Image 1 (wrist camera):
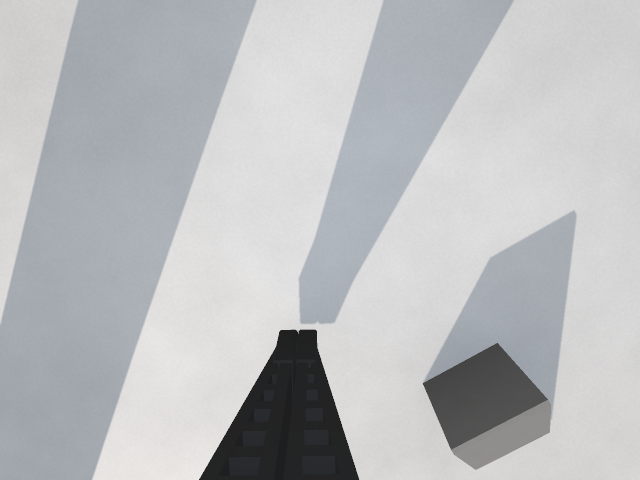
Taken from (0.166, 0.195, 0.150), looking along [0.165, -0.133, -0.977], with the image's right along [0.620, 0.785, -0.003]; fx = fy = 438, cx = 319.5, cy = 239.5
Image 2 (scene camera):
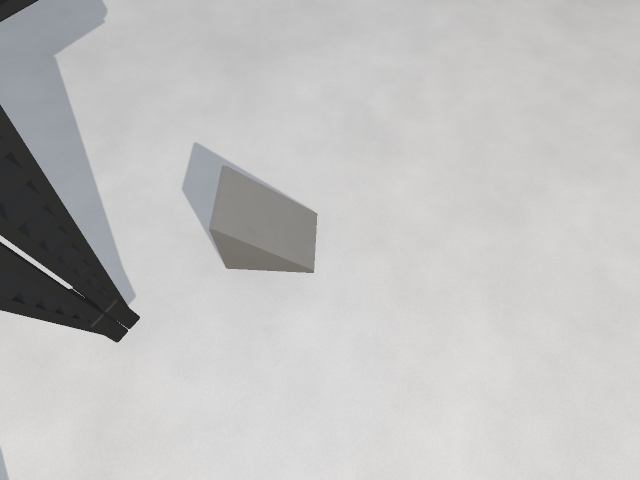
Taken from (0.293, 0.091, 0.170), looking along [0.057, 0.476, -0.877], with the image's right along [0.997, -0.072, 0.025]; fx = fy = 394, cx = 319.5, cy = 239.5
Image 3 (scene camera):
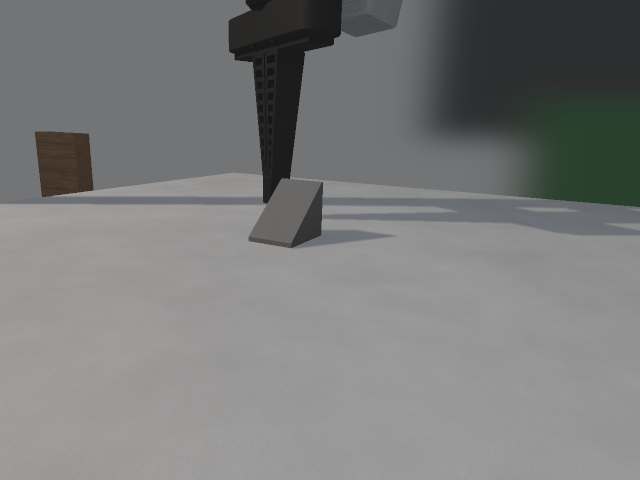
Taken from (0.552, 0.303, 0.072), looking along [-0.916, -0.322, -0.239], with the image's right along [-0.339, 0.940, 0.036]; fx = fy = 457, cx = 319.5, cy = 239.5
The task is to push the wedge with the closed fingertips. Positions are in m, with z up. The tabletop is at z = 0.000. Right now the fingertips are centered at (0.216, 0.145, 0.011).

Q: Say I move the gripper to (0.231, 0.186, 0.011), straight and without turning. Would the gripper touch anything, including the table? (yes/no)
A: no

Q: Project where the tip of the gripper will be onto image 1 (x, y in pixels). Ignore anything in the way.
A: (421, 317)
